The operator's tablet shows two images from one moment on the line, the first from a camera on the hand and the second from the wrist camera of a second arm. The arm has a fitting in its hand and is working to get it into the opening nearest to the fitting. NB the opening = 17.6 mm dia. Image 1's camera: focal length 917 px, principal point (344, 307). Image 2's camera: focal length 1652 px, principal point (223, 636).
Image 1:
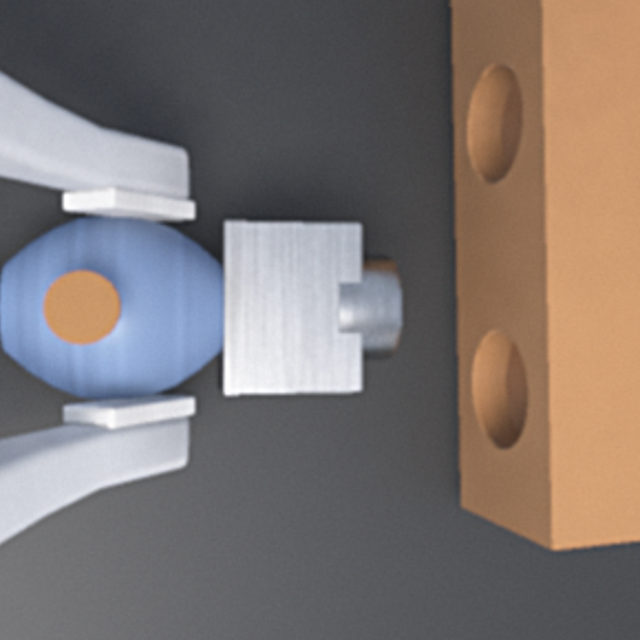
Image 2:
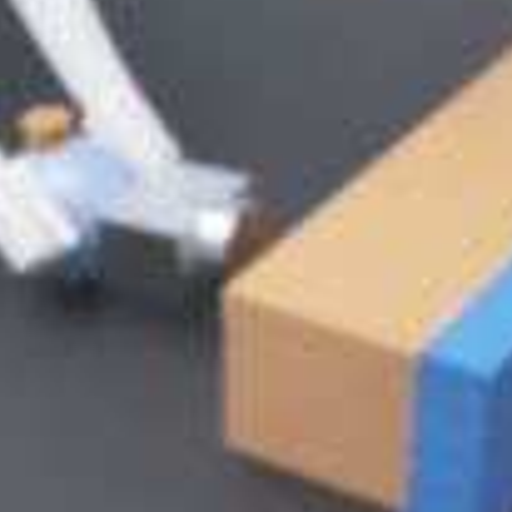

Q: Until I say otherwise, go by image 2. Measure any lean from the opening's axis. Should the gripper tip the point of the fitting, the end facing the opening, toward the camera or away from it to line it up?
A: Away from it
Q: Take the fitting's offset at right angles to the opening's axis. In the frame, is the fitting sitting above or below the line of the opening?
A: Above
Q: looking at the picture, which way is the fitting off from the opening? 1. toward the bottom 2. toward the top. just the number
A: 2
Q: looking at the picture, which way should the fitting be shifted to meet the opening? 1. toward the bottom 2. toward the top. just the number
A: 1
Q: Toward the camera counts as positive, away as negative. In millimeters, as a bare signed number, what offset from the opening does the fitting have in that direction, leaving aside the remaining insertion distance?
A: -10
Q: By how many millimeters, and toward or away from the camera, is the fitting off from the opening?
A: 10 mm away from the camera.
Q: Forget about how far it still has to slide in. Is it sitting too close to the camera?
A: No
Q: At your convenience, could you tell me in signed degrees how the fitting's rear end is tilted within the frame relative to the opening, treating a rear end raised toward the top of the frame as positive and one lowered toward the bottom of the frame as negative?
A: -4°
